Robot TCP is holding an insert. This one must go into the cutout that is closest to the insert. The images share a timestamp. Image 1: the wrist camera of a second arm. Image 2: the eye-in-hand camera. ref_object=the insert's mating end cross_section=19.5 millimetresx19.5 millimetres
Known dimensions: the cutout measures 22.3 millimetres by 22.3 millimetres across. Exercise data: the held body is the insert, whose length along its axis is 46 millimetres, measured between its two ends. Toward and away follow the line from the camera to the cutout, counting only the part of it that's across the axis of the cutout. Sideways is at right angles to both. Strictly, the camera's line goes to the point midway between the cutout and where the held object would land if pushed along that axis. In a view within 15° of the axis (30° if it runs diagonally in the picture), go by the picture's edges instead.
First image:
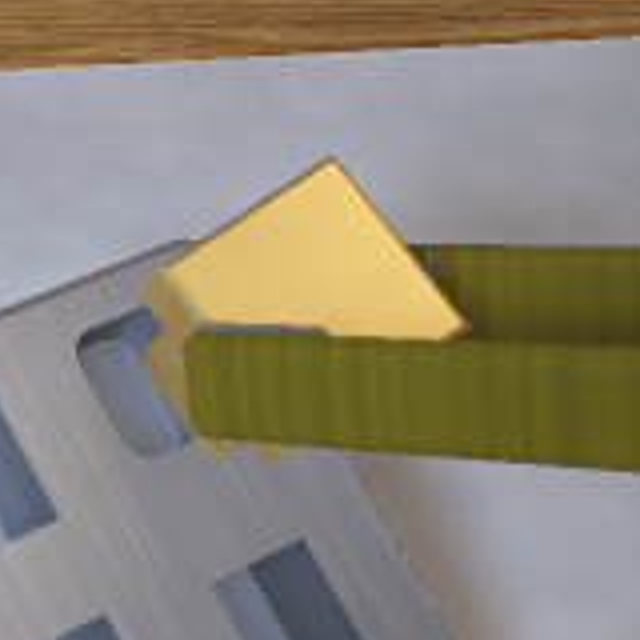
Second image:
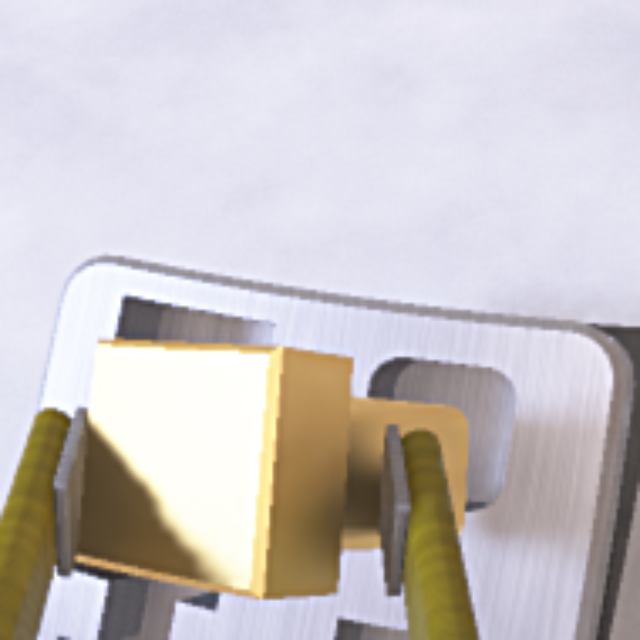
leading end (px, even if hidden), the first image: [225, 374]
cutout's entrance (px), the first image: [154, 378]
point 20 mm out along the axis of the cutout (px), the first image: [223, 331]
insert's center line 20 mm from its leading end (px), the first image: [260, 343]
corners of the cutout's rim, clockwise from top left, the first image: [64, 339], [173, 293], [244, 418], [135, 468]
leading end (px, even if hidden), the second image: [406, 473]
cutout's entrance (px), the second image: [435, 433]
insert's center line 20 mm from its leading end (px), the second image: [315, 471]
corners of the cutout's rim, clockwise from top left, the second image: [374, 352], [521, 370], [499, 515], [349, 492]
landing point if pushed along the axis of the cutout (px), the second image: [430, 468]
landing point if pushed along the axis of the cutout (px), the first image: [173, 408]
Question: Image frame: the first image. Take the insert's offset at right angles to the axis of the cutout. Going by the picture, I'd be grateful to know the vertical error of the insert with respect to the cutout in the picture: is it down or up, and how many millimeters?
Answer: Down, 5.3 mm
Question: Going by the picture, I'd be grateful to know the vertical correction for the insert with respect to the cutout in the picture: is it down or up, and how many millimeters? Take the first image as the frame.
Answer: Up, 5.3 mm
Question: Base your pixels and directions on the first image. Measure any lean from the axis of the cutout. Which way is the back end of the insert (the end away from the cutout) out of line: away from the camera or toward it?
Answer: Toward it
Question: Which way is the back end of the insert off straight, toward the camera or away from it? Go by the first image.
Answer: Toward the camera, by 20°.
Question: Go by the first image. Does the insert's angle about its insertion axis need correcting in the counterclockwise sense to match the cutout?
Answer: No.
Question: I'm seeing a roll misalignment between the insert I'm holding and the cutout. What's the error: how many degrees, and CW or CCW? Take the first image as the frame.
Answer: 7° CCW
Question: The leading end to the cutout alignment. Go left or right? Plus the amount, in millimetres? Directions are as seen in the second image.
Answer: 0.7 mm right
